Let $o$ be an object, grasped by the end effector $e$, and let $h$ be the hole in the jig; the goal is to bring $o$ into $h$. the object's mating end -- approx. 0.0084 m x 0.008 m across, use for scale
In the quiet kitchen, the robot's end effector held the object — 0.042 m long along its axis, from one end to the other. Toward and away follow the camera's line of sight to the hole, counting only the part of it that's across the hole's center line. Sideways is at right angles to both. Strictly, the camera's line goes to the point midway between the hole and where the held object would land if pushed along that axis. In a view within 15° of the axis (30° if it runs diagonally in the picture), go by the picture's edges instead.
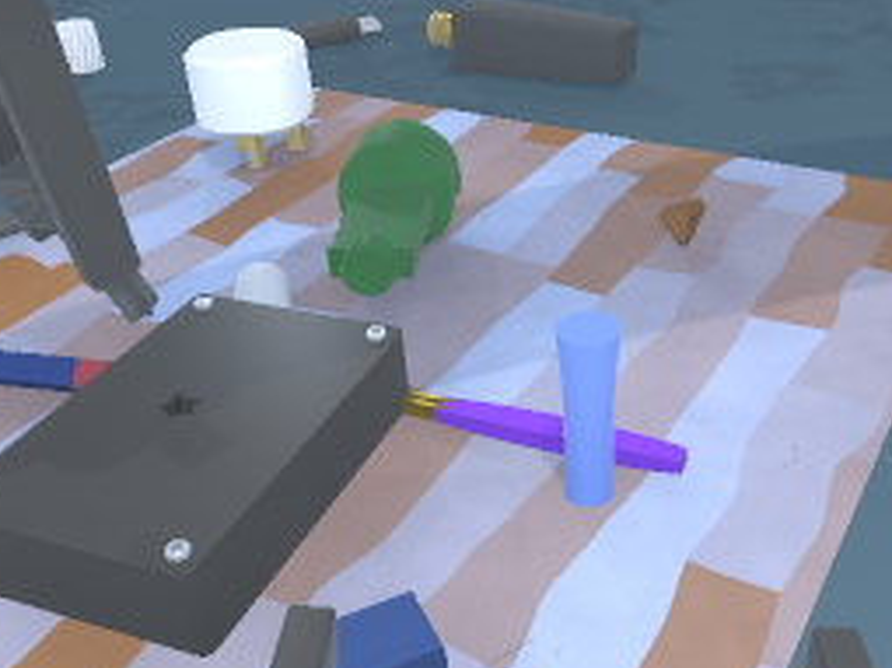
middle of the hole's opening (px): (178, 405)
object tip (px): (142, 310)
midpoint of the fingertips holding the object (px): (82, 249)
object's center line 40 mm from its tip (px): (32, 173)
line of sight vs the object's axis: 55 deg
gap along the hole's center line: 0.024 m
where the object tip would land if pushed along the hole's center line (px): (167, 399)
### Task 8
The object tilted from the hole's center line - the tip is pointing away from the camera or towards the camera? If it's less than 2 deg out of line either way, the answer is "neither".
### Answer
away
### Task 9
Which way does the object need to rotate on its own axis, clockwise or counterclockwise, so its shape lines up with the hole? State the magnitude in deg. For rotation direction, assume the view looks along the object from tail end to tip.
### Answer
Can't tell exactly from this view: somewhere between 14 deg clockwise and 27 deg counterclockwise. I'd look again from closer, or from another side.
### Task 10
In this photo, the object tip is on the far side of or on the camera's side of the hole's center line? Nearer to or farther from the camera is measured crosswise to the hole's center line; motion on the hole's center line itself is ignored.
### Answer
far side
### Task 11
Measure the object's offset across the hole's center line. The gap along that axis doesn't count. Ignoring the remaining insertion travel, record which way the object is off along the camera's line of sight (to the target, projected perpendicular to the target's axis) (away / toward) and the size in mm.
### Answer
Away, 4 mm
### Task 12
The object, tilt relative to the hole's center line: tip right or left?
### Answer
right
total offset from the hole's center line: 0.004 m
